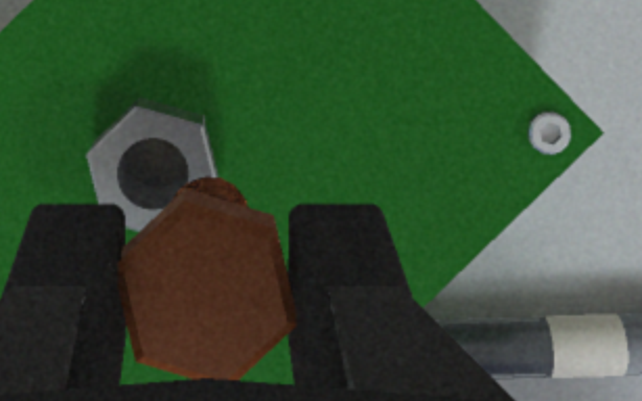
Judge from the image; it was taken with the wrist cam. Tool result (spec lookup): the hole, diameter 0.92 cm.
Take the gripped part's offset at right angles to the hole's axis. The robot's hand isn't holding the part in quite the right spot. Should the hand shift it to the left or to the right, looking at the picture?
It should shift it to the left.
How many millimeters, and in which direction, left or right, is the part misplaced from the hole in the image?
7.1 mm, right
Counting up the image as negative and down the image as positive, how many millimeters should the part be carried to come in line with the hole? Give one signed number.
+2.8 mm
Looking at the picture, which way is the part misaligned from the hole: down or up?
Up
